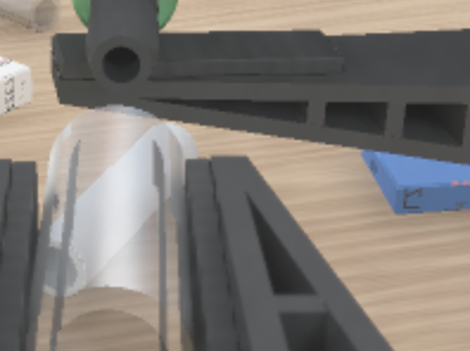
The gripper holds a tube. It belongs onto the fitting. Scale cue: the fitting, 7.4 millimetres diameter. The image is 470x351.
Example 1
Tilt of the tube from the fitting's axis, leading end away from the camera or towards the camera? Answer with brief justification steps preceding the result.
If it were straight, the tube would be seen about 23° from end-on
It's seen about 25° from end-on
Its tail end leans 25 - 23 = 2° away from the camera, so its leading end points towards the camera
Final answer: Towards

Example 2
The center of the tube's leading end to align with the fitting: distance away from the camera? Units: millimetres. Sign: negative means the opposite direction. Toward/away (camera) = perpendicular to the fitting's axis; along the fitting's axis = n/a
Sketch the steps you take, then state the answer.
Leading end at (117, 166), fitting at (121, 65)
Gap along the axis ≈ 21.5 mm
Pushed straight on, it lands at (121, 79)
Its miss has a component of 14.5 px away from the camera
Scale that way ≈ 9.95 px/mm
Offset = 14.5 / 9.95 = 1.5 mm
Final answer: -1.5

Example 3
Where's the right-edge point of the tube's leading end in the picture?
(184, 170)

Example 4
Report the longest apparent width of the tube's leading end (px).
135 px

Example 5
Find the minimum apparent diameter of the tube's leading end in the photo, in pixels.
122 px

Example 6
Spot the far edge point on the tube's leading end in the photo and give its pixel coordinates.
(114, 226)

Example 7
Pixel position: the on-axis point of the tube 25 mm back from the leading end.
(109, 325)

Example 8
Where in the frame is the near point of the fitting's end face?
(122, 36)

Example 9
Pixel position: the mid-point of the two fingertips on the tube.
(111, 217)

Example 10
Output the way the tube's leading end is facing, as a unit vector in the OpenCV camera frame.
[0.03, -0.47, 0.88]

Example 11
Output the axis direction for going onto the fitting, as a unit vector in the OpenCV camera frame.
[0.03, -0.43, 0.90]

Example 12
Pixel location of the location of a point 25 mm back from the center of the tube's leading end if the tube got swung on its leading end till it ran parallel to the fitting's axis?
(110, 310)
